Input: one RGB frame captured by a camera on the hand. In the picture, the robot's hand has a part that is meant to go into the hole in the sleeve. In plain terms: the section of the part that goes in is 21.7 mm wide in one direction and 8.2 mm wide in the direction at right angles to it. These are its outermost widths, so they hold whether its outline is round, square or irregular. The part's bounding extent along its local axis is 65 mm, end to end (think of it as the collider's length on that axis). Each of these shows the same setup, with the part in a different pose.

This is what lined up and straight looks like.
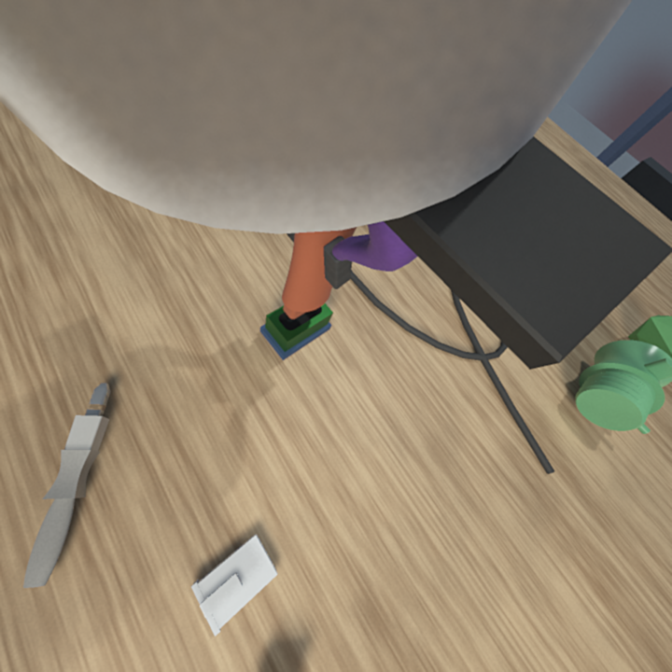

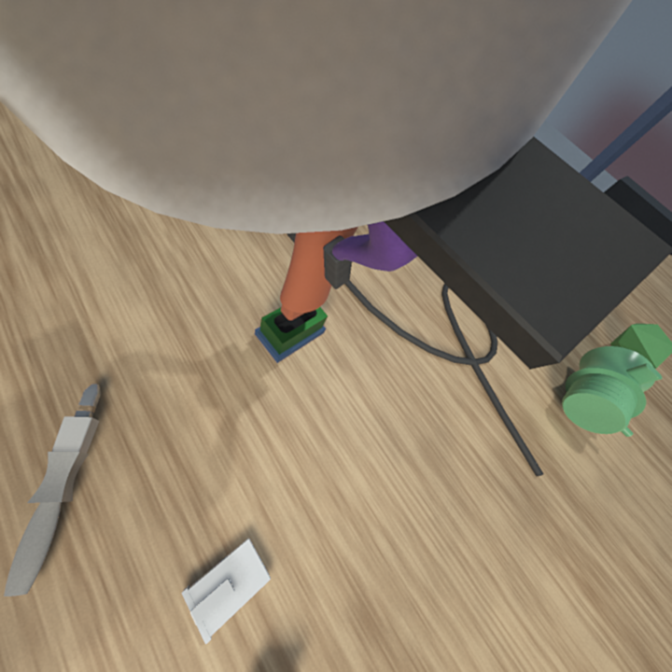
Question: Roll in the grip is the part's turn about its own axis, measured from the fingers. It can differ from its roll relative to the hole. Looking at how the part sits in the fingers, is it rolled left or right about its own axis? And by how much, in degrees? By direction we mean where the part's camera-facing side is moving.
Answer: 0°
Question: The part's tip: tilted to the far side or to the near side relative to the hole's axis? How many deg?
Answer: 0°
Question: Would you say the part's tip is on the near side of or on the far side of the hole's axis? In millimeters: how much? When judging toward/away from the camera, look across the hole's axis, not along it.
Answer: 0.5 mm to the near side
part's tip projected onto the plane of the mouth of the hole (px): [297, 317]
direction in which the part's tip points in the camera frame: [-0.28, 0.45, 0.84]

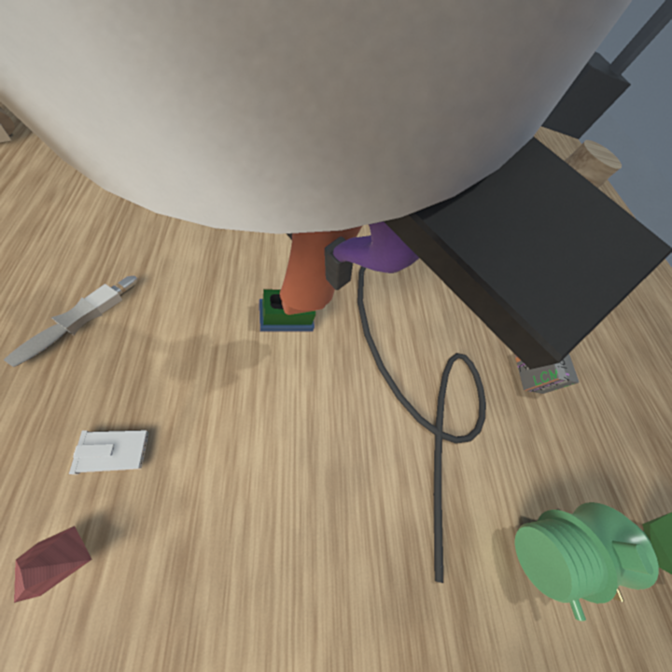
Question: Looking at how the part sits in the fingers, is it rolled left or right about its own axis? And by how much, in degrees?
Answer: 22° left
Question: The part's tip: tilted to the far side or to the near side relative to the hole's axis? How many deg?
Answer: 1° to the far side
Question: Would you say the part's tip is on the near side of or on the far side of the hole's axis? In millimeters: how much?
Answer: 20.6 mm to the near side
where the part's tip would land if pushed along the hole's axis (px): [295, 332]
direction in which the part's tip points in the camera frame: [-0.25, 0.43, 0.87]

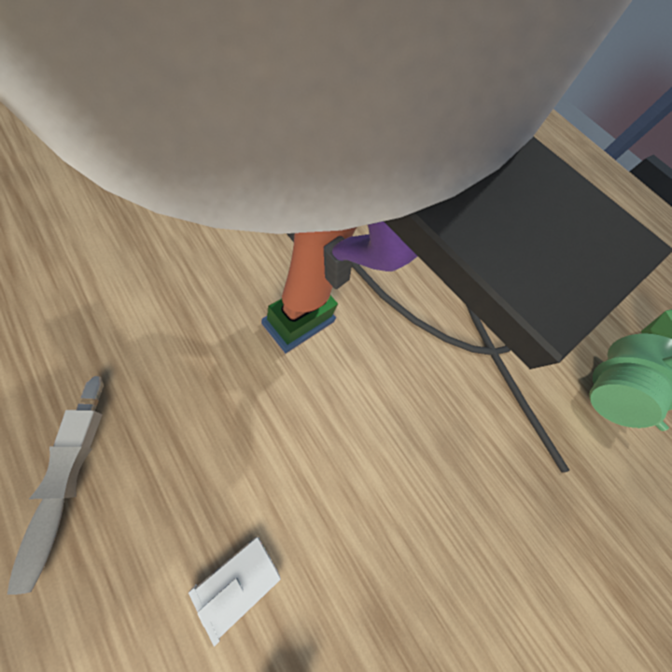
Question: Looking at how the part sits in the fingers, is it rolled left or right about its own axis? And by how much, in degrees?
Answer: 0°
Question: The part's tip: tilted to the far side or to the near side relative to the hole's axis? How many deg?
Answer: 0°
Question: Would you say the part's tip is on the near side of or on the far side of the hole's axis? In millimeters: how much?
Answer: 0.4 mm to the near side
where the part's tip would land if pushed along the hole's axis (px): [303, 305]
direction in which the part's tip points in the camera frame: [-0.25, 0.43, 0.87]

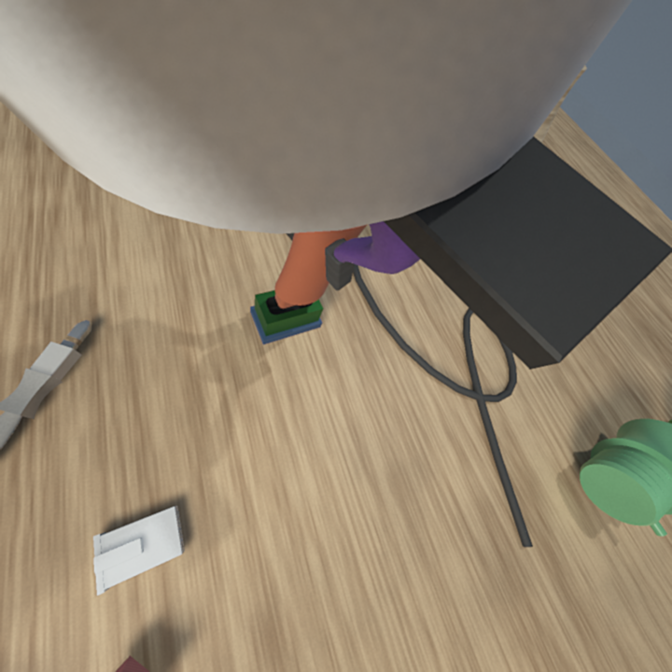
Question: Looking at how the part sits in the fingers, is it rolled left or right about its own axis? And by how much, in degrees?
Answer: 13° left
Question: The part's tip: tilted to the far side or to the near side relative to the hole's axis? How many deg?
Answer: 4° to the far side
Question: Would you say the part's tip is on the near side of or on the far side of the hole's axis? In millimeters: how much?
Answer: 0.3 mm to the near side
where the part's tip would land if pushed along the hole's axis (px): [294, 303]
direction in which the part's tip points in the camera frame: [-0.34, 0.34, 0.88]

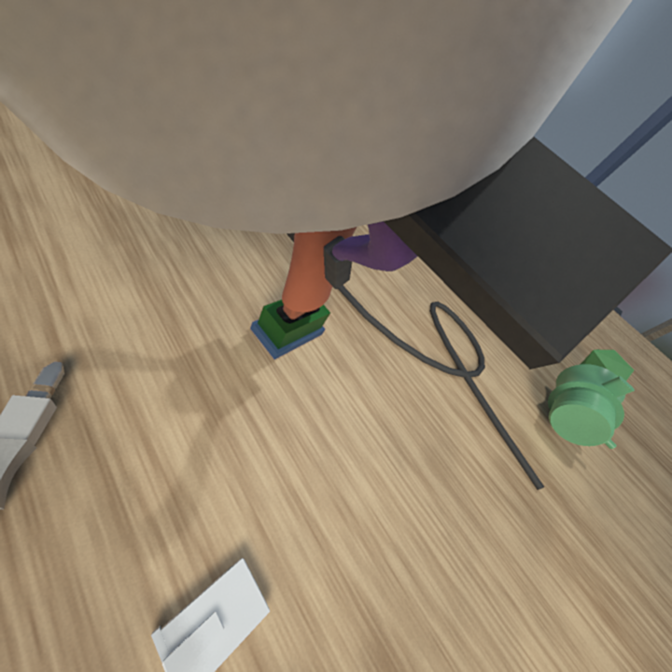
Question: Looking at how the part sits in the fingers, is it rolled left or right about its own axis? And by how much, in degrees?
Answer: 0°
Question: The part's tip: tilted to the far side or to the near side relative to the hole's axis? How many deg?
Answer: 13° to the far side
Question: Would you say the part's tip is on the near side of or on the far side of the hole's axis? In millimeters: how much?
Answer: 1.6 mm to the far side
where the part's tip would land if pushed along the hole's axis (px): [301, 308]
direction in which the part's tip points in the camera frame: [-0.25, 0.43, 0.87]

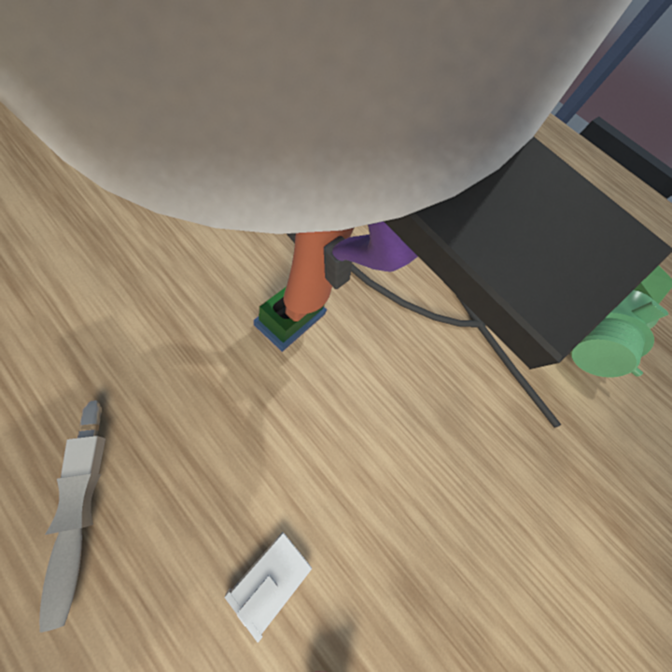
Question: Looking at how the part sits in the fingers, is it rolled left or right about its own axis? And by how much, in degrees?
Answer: 8° right
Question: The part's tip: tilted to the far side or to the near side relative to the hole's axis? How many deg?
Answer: 0°
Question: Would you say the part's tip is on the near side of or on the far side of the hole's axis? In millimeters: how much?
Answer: 1.7 mm to the near side
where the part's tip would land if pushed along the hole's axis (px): [304, 306]
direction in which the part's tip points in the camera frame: [-0.24, 0.44, 0.86]
